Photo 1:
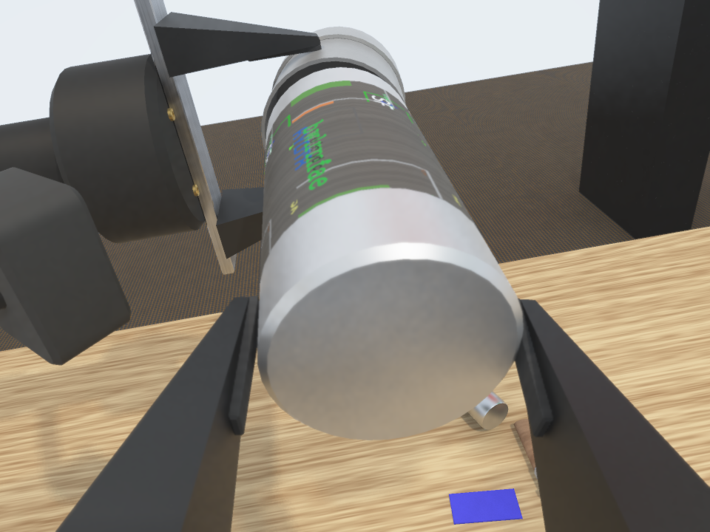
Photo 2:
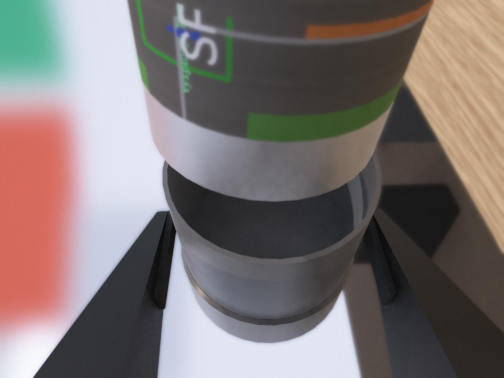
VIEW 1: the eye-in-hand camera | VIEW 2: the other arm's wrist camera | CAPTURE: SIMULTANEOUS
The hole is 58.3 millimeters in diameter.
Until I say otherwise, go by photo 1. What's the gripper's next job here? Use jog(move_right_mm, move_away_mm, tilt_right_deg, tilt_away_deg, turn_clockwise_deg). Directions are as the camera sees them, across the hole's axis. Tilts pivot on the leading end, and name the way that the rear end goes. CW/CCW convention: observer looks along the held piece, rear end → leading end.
jog(-1.6, 2.8, -7, -3, 0)
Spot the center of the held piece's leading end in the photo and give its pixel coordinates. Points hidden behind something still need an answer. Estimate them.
x=339, y=140
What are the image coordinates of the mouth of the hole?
x=336, y=135
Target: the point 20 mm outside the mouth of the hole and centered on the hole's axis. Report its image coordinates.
x=334, y=153
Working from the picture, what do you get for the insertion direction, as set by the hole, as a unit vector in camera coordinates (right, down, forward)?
[0.00, -0.54, 0.84]
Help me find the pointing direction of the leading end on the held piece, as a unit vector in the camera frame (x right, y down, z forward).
[-0.12, -0.58, 0.80]
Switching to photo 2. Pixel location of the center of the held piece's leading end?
x=263, y=123
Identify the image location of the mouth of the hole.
x=271, y=164
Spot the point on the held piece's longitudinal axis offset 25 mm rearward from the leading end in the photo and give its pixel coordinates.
x=272, y=26
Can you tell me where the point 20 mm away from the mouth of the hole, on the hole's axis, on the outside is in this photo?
x=274, y=110
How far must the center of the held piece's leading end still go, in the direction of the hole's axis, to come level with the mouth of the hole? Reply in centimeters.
1.4 cm
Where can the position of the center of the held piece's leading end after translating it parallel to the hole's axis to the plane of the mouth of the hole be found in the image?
x=262, y=159
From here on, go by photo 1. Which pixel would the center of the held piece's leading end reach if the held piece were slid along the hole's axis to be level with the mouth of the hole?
x=340, y=129
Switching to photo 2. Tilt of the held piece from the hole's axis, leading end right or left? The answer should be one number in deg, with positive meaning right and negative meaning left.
-3
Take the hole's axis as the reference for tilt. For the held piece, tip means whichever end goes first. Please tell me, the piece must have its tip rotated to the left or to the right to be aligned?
To the right.
